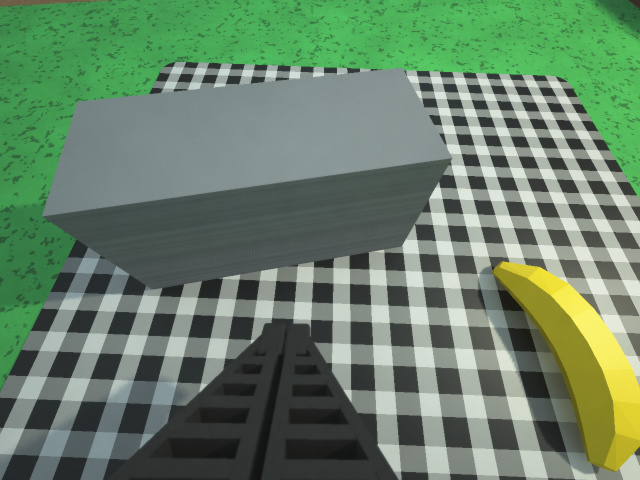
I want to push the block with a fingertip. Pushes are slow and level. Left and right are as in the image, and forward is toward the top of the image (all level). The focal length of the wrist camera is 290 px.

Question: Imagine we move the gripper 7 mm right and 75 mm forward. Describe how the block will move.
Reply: It slides, and turns counterclockwise by about 15° (seen from above).

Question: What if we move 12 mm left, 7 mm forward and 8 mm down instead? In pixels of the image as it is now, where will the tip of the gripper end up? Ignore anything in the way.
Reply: (259, 322)

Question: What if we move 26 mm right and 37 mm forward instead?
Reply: (354, 246)
